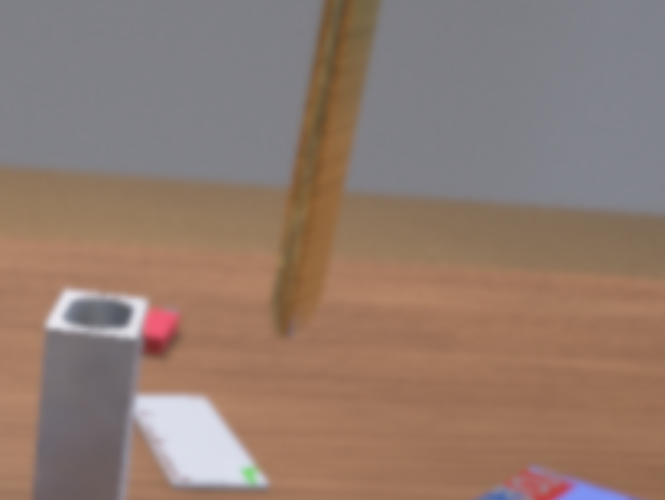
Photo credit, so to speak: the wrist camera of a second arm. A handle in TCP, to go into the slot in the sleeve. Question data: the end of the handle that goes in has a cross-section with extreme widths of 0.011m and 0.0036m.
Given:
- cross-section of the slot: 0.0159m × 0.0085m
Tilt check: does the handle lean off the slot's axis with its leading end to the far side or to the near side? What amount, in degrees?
7 deg to the far side
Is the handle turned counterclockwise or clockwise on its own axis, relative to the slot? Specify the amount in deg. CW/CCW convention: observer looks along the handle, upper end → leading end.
27 deg clockwise
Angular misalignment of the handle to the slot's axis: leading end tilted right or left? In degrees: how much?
1 deg left
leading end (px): (291, 329)
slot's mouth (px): (99, 312)
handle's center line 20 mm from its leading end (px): (320, 172)
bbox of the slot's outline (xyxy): [61, 297, 134, 330]
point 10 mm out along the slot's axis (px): (106, 234)
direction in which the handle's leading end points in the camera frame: [-0.10, 0.88, 0.46]
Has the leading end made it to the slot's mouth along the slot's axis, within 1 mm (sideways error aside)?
yes
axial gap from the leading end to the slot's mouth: 1 mm
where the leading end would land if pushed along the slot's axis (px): (290, 333)
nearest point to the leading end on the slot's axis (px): (99, 308)
